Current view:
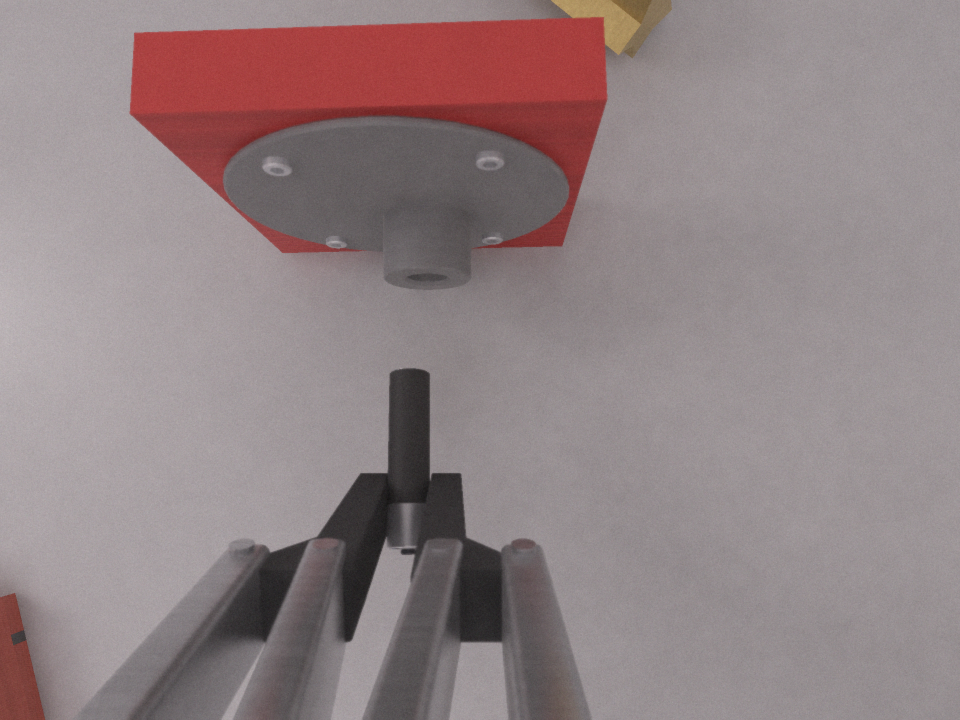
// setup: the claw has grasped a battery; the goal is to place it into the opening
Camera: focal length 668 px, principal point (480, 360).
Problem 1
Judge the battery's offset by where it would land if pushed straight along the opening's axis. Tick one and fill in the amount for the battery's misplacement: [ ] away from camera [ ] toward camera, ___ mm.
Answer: Toward camera, 8.3 mm
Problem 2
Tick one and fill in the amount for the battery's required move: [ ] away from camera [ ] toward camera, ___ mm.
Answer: Away from camera, 8.3 mm
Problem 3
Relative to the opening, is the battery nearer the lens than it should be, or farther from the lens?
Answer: Nearer
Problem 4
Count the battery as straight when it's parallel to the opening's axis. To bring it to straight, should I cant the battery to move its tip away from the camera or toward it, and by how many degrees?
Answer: Tip toward the camera, 10°
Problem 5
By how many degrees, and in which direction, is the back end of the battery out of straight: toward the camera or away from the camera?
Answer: 10°, toward the camera
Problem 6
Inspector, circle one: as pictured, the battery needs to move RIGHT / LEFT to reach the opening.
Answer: Right
